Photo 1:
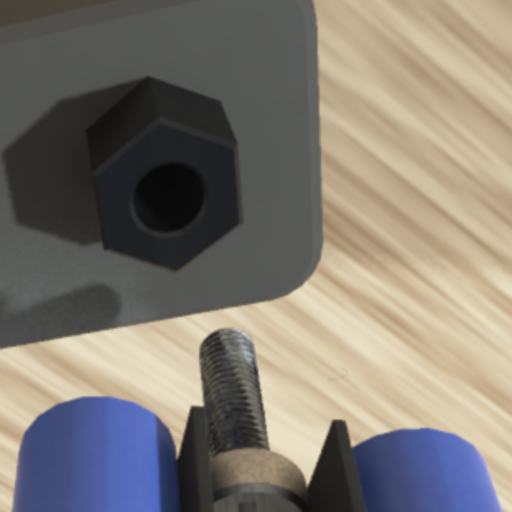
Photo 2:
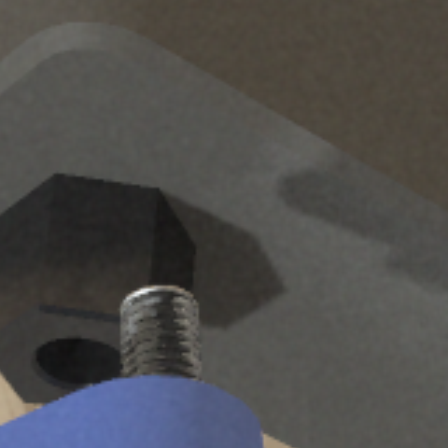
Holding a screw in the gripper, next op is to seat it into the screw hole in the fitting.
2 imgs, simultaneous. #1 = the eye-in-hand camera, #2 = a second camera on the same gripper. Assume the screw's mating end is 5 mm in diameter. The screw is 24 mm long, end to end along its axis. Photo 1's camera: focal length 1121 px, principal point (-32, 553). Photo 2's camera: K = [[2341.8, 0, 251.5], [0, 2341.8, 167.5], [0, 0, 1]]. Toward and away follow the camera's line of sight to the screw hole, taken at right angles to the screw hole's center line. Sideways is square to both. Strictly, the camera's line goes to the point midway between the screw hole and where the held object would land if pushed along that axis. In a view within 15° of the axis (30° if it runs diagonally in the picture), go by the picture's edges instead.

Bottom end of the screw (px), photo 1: (226, 349)
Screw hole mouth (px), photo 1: (168, 200)
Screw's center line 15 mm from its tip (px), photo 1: (239, 458)
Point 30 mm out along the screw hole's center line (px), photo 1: (214, 380)
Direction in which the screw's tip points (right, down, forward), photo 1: [0.09, -0.71, 0.69]
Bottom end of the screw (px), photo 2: (159, 306)
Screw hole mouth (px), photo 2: (80, 365)
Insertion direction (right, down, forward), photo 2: [0.06, -0.79, 0.61]
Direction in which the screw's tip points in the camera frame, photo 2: [-0.06, -0.77, 0.64]
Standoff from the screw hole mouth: 3.3 mm
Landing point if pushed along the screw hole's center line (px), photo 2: (163, 263)
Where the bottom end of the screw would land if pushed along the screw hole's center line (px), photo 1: (221, 331)

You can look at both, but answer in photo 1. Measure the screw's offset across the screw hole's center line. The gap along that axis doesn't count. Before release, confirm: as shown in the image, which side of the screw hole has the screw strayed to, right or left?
Right

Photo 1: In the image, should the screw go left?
Yes

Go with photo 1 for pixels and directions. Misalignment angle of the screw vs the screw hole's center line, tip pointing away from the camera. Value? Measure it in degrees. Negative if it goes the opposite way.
-5

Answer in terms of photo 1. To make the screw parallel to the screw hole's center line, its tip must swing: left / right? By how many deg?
5° left

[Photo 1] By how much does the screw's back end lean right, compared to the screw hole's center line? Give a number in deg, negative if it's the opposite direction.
-5

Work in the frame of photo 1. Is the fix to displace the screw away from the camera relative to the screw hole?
No

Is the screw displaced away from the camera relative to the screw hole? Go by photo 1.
Yes

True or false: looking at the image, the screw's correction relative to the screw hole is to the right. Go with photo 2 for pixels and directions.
False

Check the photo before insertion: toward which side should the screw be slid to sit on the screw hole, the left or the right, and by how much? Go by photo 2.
The left, 4.6 mm
